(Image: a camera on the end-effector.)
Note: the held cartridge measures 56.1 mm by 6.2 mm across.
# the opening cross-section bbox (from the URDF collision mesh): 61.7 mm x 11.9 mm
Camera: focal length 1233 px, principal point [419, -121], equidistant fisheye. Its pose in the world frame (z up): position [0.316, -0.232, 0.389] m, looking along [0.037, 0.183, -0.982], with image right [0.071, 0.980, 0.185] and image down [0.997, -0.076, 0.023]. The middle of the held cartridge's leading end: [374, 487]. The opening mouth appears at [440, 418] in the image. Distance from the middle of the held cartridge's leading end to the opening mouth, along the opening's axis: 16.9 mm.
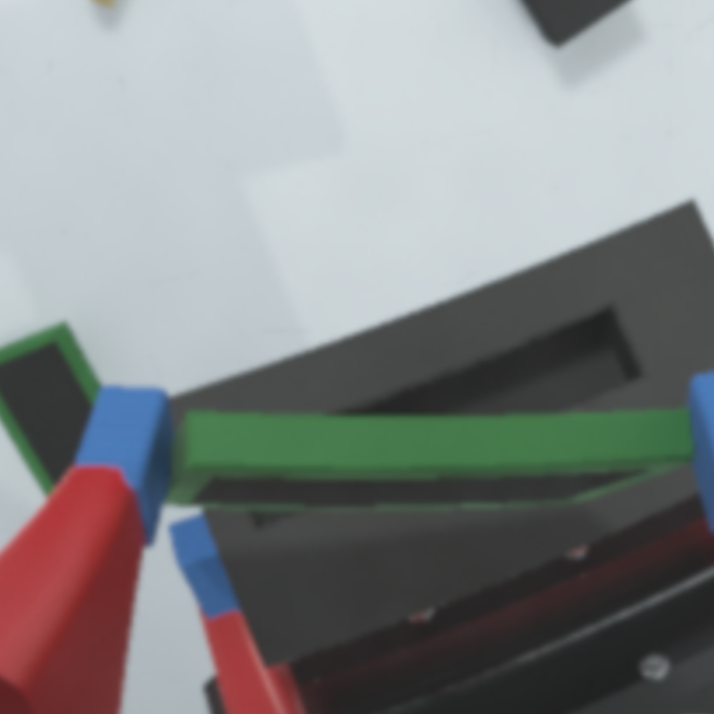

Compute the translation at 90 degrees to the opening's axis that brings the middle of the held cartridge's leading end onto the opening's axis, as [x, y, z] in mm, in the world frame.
[-7.9, 12.0, -4.0]

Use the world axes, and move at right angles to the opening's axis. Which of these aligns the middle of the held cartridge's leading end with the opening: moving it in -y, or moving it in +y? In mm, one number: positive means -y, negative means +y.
-12.0

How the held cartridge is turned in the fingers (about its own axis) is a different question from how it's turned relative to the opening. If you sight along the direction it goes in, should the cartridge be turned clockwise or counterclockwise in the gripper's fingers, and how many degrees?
Clockwise, 2 degrees

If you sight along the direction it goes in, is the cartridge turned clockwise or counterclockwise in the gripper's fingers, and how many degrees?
Counterclockwise, 2 degrees

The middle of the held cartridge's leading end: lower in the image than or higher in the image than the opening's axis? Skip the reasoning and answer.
lower

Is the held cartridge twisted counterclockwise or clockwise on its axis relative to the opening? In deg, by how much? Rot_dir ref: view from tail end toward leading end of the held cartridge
20 degrees clockwise

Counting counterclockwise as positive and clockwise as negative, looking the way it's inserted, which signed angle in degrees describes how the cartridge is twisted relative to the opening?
-20°

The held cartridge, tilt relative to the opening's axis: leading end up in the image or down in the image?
down

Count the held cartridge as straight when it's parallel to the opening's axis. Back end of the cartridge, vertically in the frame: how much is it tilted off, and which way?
7°, up

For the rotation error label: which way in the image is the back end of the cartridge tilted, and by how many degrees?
Right, 11°

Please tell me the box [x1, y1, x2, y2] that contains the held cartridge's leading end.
[165, 465, 568, 501]

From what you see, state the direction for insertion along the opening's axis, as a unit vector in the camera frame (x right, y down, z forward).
[-0.09, 0.48, 0.88]

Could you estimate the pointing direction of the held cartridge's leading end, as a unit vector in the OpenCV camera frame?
[-0.27, 0.57, 0.78]

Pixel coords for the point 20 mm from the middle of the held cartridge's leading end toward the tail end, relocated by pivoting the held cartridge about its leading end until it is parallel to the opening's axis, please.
[382, 487]

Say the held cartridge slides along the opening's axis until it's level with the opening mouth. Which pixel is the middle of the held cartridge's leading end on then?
[368, 488]
